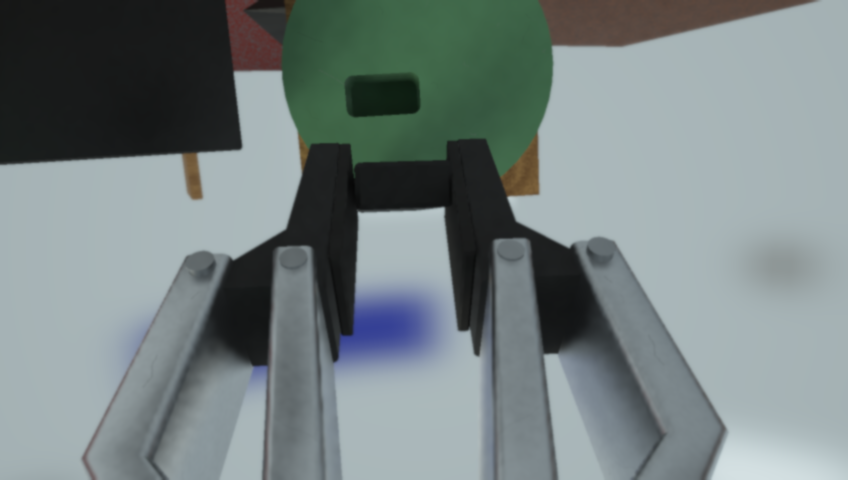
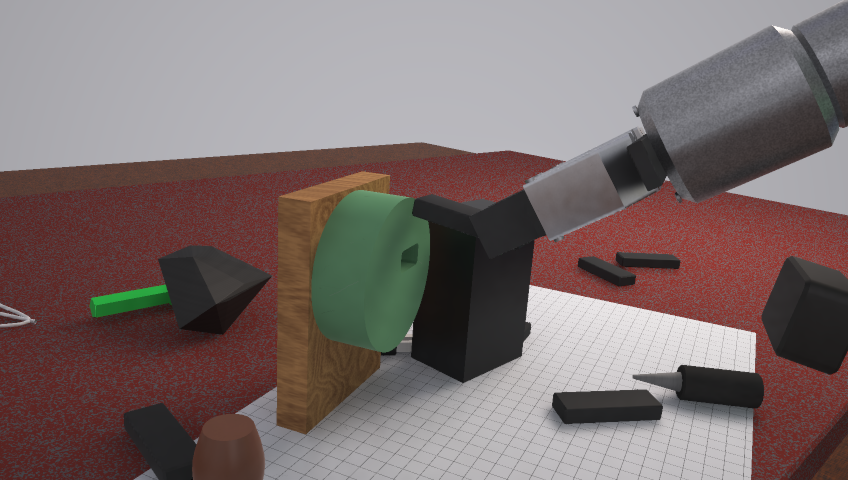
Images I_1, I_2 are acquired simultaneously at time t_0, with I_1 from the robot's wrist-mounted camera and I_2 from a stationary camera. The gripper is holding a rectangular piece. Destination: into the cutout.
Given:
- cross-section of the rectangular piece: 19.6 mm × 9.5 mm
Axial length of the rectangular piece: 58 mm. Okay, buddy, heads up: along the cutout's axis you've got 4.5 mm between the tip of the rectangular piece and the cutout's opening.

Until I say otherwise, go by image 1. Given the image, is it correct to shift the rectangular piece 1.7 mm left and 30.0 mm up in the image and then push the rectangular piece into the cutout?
No. Tilt the rectangular piece's rear end 4° left and 8° down in the image, pivoting on its tip. Then make that move, and guide it straight in.
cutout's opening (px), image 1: (382, 94)
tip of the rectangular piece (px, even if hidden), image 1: (389, 196)
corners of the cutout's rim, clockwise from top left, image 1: (343, 76), (418, 71), (421, 113), (347, 117)
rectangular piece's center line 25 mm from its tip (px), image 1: (394, 192)
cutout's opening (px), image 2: (409, 258)
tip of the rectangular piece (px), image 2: (421, 204)
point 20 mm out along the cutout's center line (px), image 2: (444, 264)
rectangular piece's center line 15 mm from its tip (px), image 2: (446, 212)
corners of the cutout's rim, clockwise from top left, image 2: (401, 252), (418, 242), (417, 263), (400, 274)
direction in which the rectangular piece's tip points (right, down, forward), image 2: [-0.87, -0.30, 0.38]
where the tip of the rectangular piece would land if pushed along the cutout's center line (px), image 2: (413, 202)
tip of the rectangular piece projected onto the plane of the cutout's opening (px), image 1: (389, 194)

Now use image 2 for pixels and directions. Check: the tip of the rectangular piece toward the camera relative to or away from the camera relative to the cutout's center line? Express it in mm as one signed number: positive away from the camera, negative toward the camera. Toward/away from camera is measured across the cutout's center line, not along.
-8.4

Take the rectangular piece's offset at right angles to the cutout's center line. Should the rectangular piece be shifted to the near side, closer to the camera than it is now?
No

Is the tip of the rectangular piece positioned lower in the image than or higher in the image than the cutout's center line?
higher

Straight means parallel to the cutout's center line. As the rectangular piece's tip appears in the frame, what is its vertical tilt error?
Tip tilted up

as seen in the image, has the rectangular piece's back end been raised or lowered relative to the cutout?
it's been lowered.
